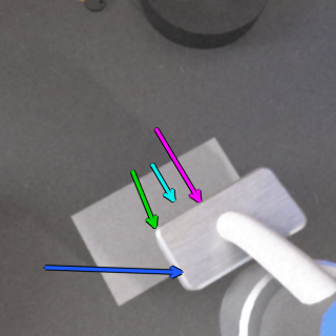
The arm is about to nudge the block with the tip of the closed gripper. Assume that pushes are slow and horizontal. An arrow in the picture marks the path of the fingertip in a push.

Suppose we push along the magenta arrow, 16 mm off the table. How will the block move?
It slides, and turns clockwise by about 30° (seen from above).
